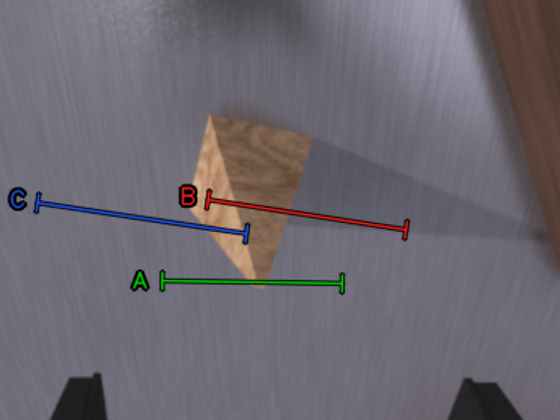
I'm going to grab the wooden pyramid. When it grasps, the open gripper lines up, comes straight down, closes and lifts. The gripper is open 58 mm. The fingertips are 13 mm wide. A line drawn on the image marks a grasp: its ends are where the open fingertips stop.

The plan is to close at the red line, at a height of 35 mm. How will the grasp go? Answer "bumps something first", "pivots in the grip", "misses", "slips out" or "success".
success
